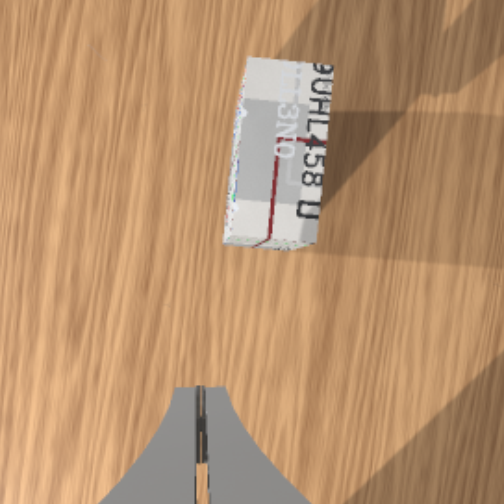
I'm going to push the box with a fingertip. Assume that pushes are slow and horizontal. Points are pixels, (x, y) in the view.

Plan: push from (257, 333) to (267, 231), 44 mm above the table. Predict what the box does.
It slides along with almost no turn.
